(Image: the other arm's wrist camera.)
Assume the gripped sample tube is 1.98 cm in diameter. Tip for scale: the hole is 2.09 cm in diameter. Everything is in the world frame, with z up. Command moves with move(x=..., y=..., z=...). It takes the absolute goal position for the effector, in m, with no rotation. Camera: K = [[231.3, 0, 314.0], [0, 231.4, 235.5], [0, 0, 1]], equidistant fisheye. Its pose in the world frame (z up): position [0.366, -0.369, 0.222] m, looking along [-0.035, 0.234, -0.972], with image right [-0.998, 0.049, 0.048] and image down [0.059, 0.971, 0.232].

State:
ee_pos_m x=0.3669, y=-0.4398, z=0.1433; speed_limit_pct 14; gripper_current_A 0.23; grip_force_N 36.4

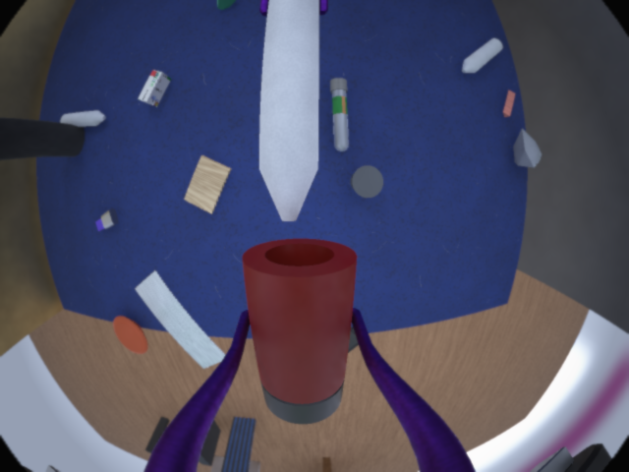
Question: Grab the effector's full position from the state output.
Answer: x=0.3669, y=-0.4398, z=0.1433
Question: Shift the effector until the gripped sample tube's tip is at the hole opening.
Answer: move(x=0.3636, y=-0.4318, z=0.1569)
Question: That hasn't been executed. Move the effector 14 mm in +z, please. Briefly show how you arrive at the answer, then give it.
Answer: Now at x=0.3669, y=-0.4398, z=0.1433
Move by x=0.0000, y=0.0000, z=0.0140
x: 0.3669 + 0.0000 = 0.3669
y: -0.4398 + 0.0000 = -0.4398
z: 0.1433 + 0.0140 = 0.1573
=> move(x=0.3669, y=-0.4398, z=0.1573)
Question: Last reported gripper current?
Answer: 0.23 A
